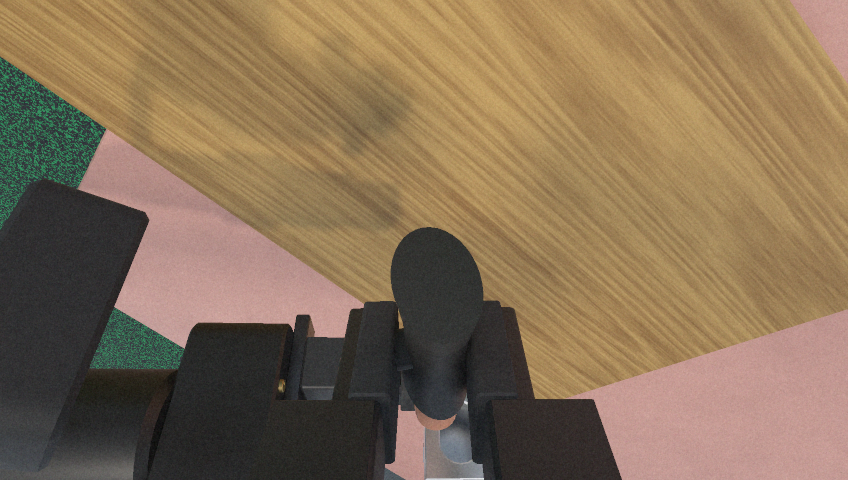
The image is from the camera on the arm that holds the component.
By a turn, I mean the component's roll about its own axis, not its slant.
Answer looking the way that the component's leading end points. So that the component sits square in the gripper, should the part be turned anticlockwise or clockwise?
Clockwise
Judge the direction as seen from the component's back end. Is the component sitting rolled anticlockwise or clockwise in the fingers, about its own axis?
Anticlockwise
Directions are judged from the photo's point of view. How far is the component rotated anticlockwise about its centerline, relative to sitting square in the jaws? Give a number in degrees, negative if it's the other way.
12
